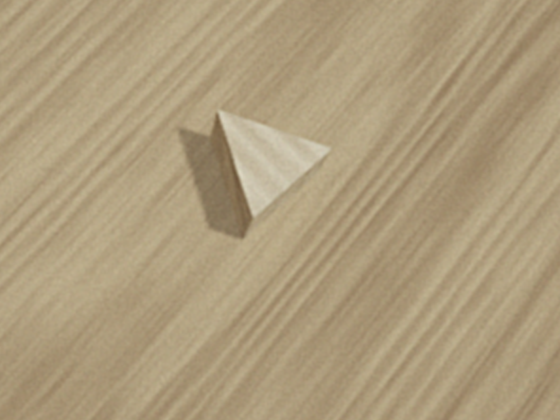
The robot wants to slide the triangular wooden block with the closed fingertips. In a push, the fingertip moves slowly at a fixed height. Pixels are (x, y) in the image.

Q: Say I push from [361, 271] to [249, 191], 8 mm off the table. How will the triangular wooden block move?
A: It slides, and turns clockwise by about 25° (seen from above).
